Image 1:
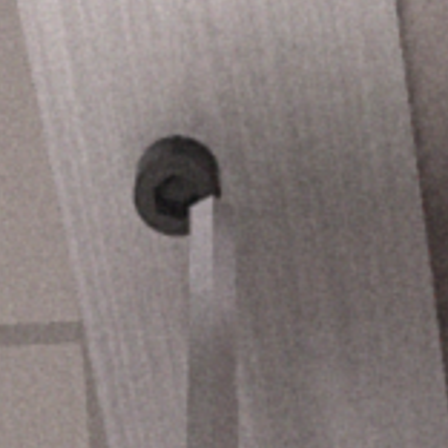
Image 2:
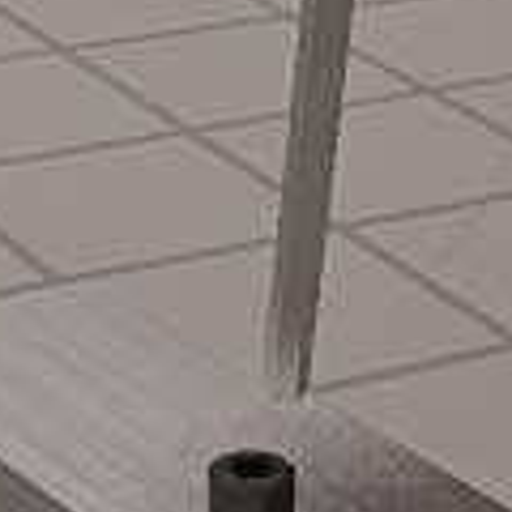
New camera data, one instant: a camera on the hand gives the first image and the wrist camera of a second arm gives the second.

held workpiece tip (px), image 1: [212, 216]
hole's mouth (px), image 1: [176, 197]
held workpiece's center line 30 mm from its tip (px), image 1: [212, 387]
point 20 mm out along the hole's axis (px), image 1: [173, 272]
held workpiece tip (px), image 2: [283, 391]
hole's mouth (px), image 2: [252, 468]
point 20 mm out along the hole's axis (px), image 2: [258, 279]
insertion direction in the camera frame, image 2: [-0.02, 0.93, 0.37]
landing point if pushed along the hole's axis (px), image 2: [281, 458]
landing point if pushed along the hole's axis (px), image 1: [212, 191]

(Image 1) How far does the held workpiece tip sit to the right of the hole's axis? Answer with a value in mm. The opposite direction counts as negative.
4

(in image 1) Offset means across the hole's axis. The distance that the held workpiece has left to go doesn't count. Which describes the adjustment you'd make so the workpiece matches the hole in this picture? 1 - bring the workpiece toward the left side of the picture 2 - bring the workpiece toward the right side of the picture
1

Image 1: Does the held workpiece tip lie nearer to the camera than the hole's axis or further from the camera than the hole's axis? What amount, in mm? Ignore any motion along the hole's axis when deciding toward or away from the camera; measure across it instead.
nearer, 1 mm

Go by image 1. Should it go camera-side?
No.

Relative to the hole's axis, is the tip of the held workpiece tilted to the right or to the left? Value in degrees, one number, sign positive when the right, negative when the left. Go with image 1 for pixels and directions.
0

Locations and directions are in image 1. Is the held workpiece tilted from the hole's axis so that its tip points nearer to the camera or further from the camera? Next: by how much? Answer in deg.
nearer, 8 degrees

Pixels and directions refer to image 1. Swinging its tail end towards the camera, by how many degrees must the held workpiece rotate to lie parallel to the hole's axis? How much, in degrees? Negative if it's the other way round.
8

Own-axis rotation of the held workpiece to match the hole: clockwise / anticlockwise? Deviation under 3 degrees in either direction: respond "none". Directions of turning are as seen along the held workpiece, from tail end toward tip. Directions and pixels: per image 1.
anticlockwise

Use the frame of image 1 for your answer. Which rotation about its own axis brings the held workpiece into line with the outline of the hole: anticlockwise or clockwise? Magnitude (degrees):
anticlockwise, 9 degrees
